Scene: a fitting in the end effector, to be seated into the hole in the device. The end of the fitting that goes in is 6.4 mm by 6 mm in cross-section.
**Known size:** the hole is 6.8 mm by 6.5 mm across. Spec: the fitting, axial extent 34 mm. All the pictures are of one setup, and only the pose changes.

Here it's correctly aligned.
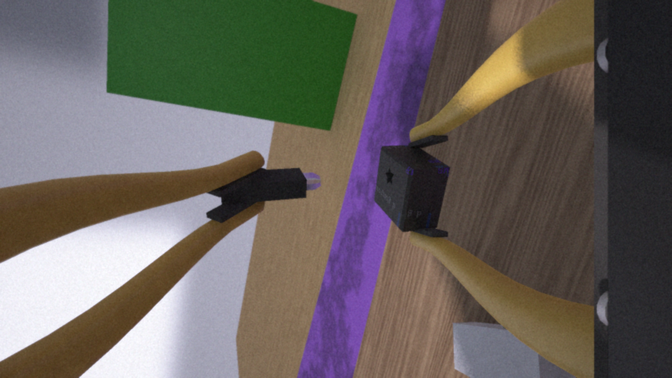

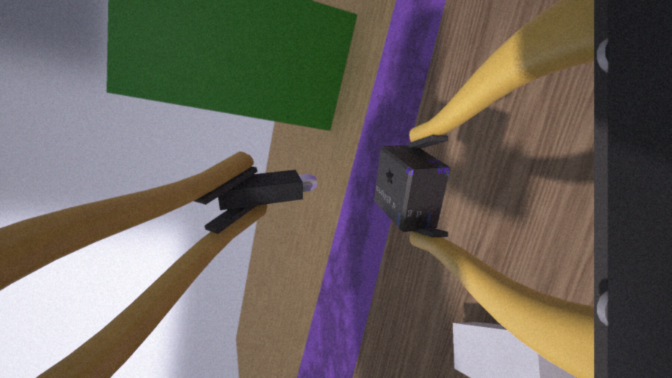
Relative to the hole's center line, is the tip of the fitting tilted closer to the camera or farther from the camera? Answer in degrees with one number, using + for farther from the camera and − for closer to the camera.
-1
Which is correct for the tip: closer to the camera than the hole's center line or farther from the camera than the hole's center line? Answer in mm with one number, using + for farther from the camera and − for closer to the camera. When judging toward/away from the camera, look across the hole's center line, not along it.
1.6
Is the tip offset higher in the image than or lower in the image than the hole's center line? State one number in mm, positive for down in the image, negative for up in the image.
0.2
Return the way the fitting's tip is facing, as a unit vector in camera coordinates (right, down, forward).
[0.95, -0.12, 0.29]

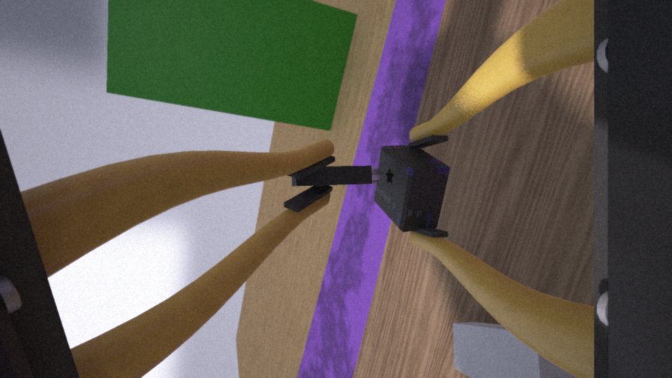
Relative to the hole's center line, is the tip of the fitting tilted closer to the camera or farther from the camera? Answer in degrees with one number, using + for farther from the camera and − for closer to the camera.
-3
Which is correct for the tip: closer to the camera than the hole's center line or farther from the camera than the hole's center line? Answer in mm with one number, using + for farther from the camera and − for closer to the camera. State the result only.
1.6
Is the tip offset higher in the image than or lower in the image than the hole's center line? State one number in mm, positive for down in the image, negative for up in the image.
-0.8
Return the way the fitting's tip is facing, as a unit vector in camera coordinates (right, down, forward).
[0.96, -0.03, 0.26]
